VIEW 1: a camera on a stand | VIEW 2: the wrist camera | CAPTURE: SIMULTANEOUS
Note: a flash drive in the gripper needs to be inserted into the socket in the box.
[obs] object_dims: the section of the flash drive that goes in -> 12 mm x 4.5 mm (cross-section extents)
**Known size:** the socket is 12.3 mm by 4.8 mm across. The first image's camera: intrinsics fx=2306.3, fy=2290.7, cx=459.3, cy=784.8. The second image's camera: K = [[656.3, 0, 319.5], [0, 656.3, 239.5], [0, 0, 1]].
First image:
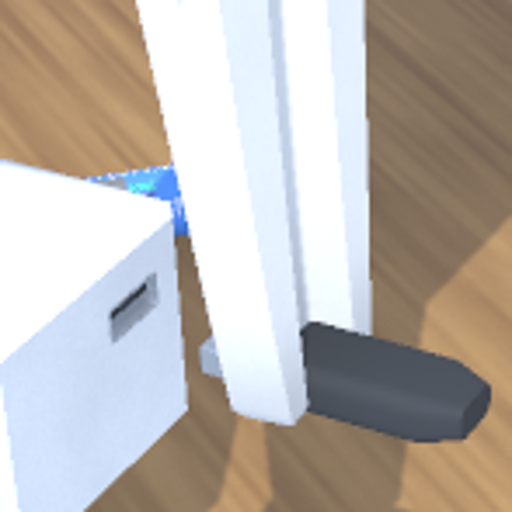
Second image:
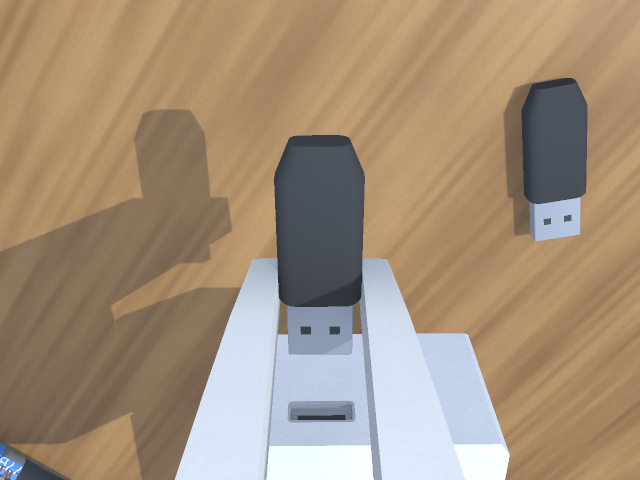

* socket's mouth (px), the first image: (133, 307)
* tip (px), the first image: (220, 340)
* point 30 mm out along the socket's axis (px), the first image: (311, 357)
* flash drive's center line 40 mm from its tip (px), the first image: (465, 409)
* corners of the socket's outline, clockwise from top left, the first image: (110, 313), (154, 274), (156, 302), (113, 341)
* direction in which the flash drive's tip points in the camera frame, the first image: [-0.90, -0.30, 0.31]
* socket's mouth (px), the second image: (321, 411)
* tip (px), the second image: (320, 347)
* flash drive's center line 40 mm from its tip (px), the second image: (319, 150)
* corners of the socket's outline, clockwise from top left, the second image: (291, 403), (351, 402), (352, 419), (290, 420)
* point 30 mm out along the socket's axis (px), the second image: (321, 284)
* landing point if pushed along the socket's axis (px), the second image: (320, 405)
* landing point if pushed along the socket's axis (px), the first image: (135, 316)

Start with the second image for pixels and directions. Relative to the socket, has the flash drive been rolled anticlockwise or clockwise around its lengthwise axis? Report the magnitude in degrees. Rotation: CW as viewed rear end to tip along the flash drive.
clockwise, 1 deg

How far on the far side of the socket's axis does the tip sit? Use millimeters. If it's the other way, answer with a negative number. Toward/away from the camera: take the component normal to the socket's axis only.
1.7

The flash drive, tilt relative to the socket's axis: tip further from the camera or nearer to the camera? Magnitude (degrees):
0 deg

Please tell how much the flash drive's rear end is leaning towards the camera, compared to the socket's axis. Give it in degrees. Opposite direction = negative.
0
